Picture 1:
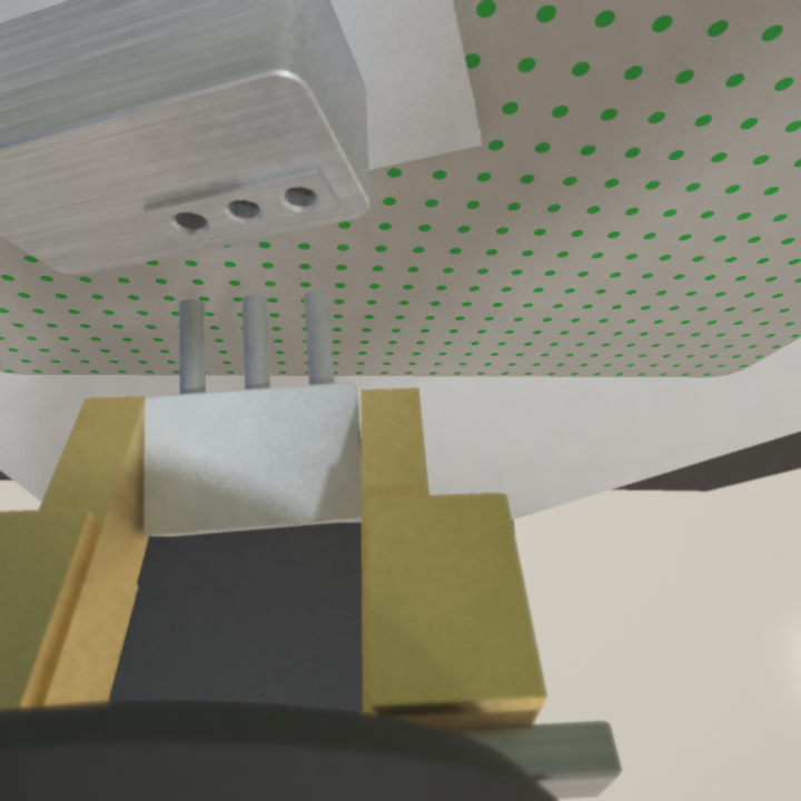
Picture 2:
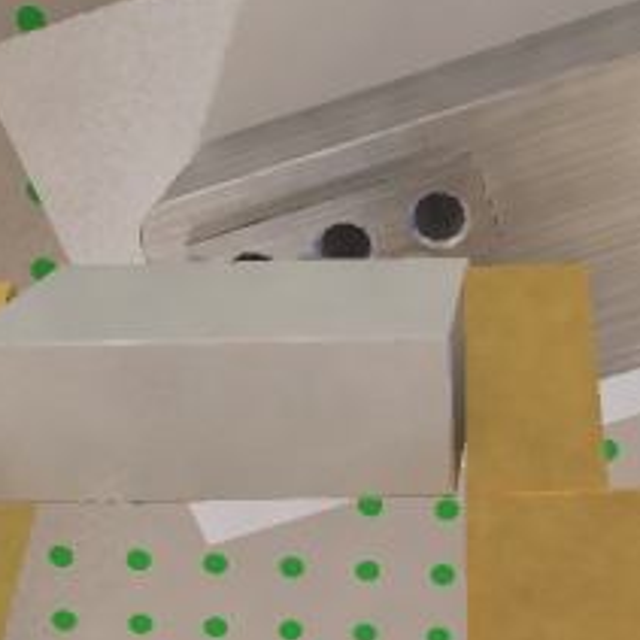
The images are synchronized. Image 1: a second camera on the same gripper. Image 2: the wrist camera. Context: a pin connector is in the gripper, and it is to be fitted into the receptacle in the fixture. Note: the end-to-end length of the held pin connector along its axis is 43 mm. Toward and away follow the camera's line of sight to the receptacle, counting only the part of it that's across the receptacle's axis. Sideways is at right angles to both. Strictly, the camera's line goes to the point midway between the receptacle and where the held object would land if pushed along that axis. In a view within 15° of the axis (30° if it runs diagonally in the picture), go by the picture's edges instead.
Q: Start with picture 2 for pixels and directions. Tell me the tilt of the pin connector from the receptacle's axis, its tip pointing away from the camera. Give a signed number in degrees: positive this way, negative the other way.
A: 4.6

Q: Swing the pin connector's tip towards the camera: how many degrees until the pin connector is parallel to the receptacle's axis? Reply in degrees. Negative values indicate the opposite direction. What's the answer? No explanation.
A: 4.6

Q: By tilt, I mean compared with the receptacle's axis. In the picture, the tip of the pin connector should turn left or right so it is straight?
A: left

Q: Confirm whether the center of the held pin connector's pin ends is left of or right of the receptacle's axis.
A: Left

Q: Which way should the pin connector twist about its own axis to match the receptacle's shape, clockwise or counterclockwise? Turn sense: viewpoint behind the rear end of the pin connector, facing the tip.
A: Counterclockwise

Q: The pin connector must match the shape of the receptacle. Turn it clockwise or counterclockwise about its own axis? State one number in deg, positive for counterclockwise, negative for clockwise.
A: 16.8

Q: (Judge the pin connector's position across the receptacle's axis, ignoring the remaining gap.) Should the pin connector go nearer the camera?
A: No
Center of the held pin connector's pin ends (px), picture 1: (254,299)
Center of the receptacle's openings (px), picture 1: (244,212)
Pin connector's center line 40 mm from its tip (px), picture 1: (261,507)
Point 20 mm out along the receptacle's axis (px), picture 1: (240,302)
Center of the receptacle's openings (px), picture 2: (345,249)
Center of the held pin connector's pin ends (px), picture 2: (308,274)
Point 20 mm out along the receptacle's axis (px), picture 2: (326,311)
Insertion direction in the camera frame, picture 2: [-0.04, -0.36, 0.93]
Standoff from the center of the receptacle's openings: 17.7 mm
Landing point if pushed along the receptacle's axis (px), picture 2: (327,223)
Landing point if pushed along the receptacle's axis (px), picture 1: (257,221)
